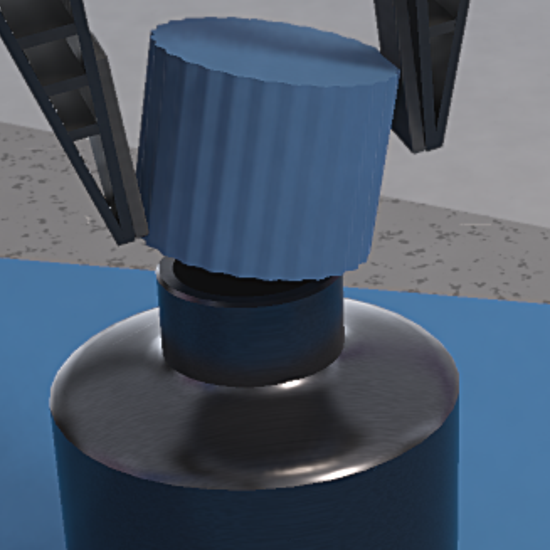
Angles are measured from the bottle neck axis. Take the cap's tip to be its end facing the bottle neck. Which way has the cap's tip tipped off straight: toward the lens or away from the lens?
Toward the lens, by 3°.
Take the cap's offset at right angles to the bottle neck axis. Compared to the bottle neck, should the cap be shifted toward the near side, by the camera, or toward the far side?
Toward the far side, 1.6 mm.
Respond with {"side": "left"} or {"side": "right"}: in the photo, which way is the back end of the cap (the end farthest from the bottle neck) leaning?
{"side": "right"}
